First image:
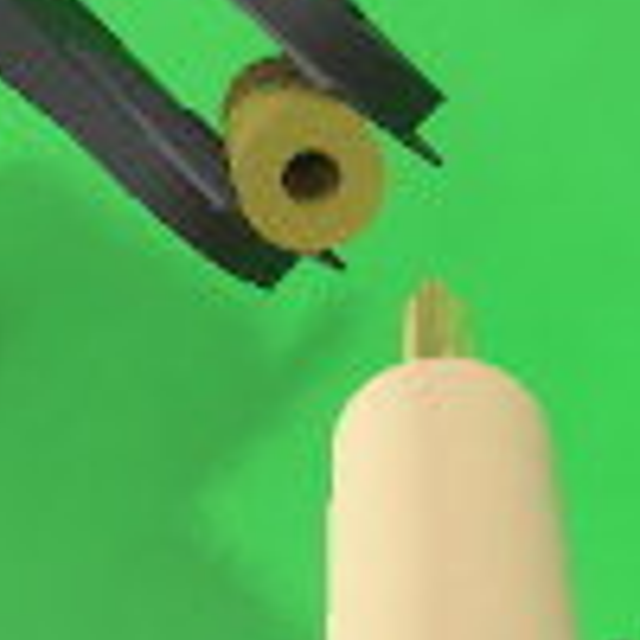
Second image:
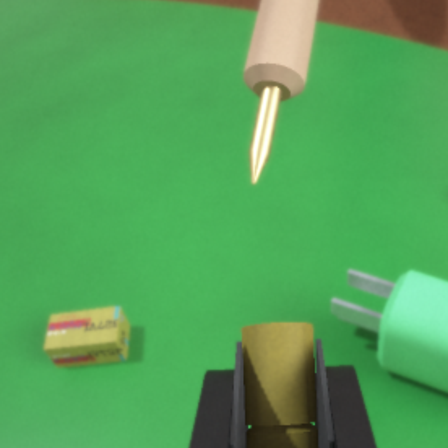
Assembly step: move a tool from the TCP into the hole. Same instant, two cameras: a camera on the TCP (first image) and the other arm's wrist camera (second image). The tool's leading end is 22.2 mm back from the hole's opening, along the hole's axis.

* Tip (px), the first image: (432, 277)
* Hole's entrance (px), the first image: (311, 178)
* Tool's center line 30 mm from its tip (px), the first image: (449, 583)
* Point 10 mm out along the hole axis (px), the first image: (325, 212)
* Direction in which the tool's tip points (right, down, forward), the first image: [0.01, -0.53, 0.85]
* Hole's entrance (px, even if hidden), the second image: (277, 327)
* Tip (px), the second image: (253, 183)
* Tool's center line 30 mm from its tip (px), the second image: (283, 32)
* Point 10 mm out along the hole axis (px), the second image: (273, 254)
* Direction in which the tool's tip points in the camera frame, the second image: [-0.18, 0.96, -0.21]
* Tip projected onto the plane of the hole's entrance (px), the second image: (260, 331)
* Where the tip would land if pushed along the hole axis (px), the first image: (385, 192)

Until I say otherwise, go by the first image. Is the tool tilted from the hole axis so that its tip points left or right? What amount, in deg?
Right, 6.0 deg

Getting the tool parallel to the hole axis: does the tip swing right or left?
Left

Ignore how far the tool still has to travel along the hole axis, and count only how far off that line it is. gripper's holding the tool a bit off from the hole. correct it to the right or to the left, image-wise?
to the left

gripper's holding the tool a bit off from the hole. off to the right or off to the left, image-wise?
to the right

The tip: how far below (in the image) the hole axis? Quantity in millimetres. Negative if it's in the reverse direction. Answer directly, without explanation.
1.0

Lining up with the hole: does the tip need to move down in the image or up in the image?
Up

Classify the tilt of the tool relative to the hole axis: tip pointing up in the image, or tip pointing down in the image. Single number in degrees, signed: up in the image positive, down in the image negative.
11.6
